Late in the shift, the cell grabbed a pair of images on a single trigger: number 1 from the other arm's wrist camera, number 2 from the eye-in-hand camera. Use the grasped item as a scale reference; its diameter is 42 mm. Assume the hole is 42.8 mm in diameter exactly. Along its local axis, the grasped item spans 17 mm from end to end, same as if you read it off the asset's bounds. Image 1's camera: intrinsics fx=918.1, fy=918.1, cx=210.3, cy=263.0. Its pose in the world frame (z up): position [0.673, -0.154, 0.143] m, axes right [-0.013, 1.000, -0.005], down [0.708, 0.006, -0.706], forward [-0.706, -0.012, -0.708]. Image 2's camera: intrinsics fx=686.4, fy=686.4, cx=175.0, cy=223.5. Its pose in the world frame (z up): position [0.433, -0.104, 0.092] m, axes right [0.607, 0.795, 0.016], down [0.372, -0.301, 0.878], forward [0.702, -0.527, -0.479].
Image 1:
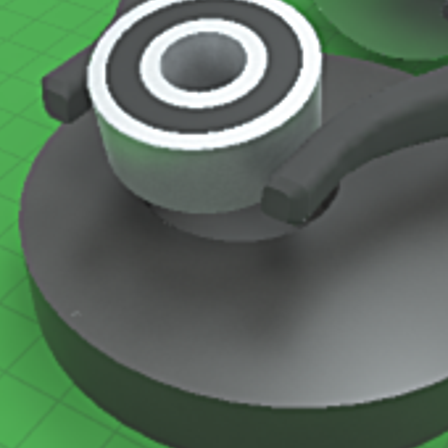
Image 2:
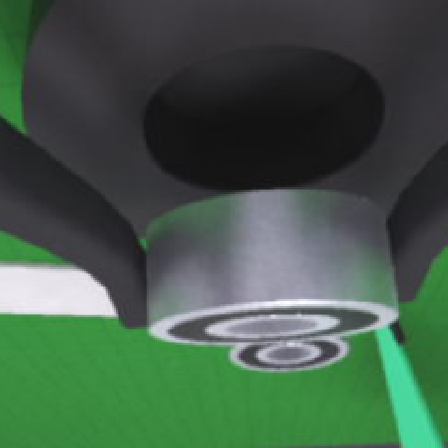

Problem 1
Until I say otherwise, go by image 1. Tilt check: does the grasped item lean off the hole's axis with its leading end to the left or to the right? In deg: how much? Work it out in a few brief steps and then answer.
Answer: Leading end at (212, 128)
10 mm back along its center line: (207, 90)
If it were straight, that would be at (212, 85)
The difference has a component of 5.0 px to the left
At about 5.39 px/mm, that's 5.0 / 5.39 = 0.9 mm
Its rear end leans asin(0.9 / 10) = 5° that way, so its leading end points to the right
=> right, 5 degrees

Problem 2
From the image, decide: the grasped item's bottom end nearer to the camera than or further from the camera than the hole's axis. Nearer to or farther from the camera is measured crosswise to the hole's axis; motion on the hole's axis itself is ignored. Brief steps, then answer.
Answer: Image 1: leading end at (212, 128), hole at (237, 169)
Image 2: leading end at (263, 231), hole at (261, 131)
Let g be the gap along the axis, d the offset away from image 1's camera, and s the offset to the right in image 1
s ≈ -5.1 mm
In image 1 it looks 7.8 mm out along the axis: 0.77 g + 0.63 d + 0.01 s = 7.8
In image 2 it looks 17.6 mm out along the axis: 0.81 g - 0.52 d - 0.27 s = 17.6
Solving: g = 15.7 mm, d = -6.7 mm
=> nearer

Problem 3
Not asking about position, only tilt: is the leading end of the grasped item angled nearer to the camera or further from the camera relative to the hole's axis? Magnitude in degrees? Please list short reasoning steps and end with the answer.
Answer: If it were straight, the grasped item would be seen about 53° from end-on
It's seen about 44° from end-on
Its rear end leans 53 - 44 = 9° nearer to the camera, so its leading end points further from the camera
=> further, 9 degrees
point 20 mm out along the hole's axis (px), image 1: (239, 90)
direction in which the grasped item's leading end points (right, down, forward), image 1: [0.10, 0.58, 0.81]
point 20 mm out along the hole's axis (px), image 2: (271, 230)
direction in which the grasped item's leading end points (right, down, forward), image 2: [-0.04, -0.95, 0.31]
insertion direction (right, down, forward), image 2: [-0.02, -0.88, 0.48]
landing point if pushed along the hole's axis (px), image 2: (256, 157)
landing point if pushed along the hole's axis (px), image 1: (212, 190)
